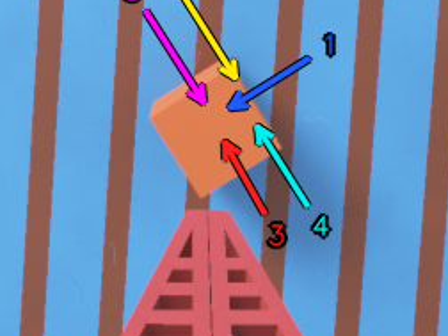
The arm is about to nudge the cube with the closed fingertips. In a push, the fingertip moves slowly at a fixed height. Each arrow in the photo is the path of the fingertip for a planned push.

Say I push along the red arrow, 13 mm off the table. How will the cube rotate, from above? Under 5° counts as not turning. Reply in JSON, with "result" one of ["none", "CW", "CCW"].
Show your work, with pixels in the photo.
The push goes from (264, 213) to (224, 142).
In the photo, it goes mostly up.
The center of mass is at (214, 123).
The push's line passes through the center of mass.
Pushing up, through the center of mass, slides it with almost no turn.
Answer: {"result": "none"}
